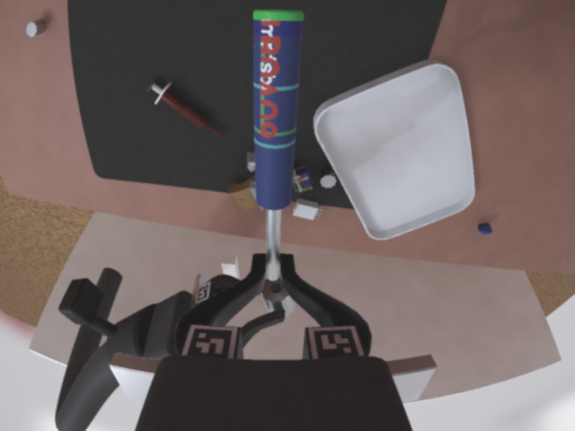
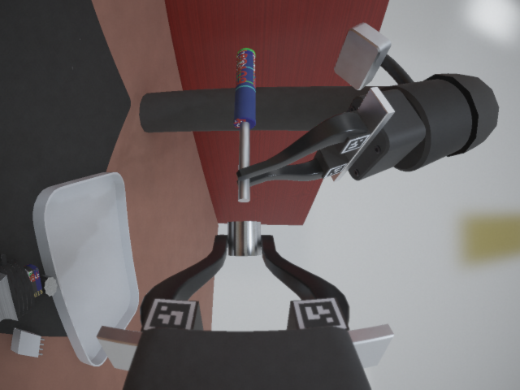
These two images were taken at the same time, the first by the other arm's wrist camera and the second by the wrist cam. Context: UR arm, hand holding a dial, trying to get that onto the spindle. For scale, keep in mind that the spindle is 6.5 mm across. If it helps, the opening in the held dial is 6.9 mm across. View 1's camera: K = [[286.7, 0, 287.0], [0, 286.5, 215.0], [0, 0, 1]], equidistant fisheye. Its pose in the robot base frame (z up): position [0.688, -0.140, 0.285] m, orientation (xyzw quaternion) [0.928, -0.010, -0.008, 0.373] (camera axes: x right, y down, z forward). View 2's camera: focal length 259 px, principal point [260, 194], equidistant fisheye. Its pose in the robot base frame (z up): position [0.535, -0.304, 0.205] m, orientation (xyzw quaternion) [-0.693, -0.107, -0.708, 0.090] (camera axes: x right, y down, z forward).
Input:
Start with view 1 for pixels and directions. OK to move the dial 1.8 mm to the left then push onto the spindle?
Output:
No. Tilt the dial's back end 10° to the left, pivoting on its leading end. Then make that move, and slide it straight on.
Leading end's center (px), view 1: [276, 288]
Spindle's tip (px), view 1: [273, 275]
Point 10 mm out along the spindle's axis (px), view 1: [273, 286]
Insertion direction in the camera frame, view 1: [0.04, -0.75, -0.67]
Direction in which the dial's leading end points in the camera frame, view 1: [-0.13, -0.74, -0.66]
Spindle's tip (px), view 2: [243, 200]
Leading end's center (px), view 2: [243, 222]
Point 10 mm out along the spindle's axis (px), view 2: [243, 217]
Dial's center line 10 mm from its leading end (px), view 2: [244, 240]
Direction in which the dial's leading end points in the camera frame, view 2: [-0.02, -0.99, 0.17]
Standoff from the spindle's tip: 12.2 mm
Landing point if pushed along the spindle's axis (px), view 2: [243, 201]
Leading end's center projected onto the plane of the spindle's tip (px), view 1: [276, 275]
